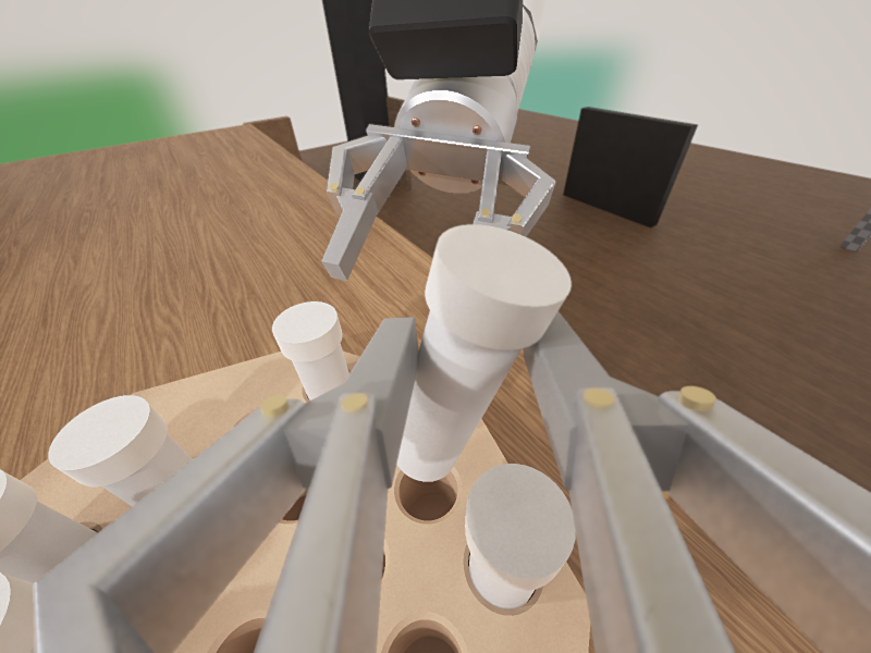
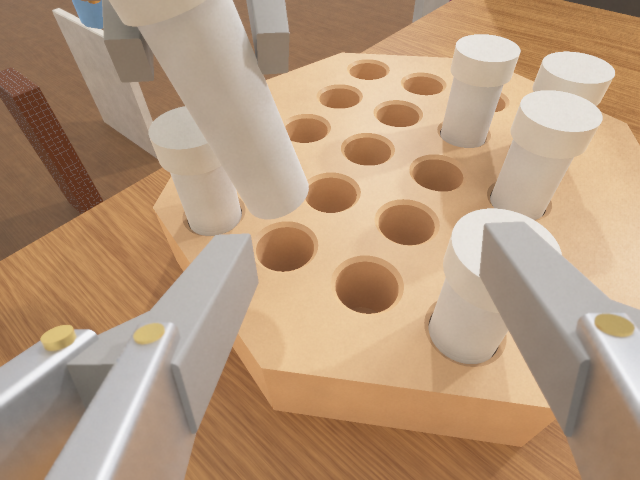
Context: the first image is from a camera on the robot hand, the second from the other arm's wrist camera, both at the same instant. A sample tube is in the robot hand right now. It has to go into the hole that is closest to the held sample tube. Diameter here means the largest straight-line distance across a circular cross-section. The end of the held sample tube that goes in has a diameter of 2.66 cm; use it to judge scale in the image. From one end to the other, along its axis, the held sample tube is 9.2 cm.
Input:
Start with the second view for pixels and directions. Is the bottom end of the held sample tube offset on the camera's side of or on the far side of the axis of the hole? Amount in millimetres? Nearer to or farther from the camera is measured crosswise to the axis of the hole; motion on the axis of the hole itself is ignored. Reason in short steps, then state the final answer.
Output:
The second view: tip at [278, 196], hole at [284, 245]
The first view: tip at [424, 449], hole at [428, 487]
Let g be the gap along the axis, d the offset away from the second view's camera, and s the offset to the right in the second view
s ≈ 0.1 mm
In the second view it looks 20.5 mm out along the axis: 0.65 g + 0.76 d = 20.5
In the first view it looks 13.9 mm out along the axis: 0.4 g - 0.89 d + 0.2 s = 13.9
Solving: g = 32.6 mm, d = -0.9 mm
Answer: 0.9 mm to the camera's side

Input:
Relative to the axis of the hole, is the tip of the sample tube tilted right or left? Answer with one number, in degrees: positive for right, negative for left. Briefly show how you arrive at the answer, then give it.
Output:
Tip at [278, 196]
50 mm back along its center line: [224, 88]
If it were straight, that would be at [263, 80]
The difference has a component of 40.4 px left
At about 3.17 px/mm, that's 40.4 / 3.17 = 12.7 mm
Its rear end leans asin(12.7 / 50) = 15° that way, so its tip points right
Answer: 15

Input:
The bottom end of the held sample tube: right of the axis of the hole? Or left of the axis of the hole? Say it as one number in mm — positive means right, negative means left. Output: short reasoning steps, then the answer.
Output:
Tip at [278, 196], hole at [284, 245]
Gap along the axis ≈ 32.4 mm
Pushed straight in, it lands at [285, 247]
Its miss has a component of 0.1 px right
Scale that way ≈ 2.14 px/mm
Offset = 0.1 / 2.14 = 0.0 mm
Answer: 0.0
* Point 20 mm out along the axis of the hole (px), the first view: [425, 466]
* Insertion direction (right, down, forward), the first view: [0.04, 0.75, 0.66]
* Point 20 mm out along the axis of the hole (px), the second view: [280, 215]
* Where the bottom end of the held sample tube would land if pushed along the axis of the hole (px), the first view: [428, 485]

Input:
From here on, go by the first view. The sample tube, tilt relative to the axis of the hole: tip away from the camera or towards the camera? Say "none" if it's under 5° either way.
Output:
none

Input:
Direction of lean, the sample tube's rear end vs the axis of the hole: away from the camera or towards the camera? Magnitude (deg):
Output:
3° towards
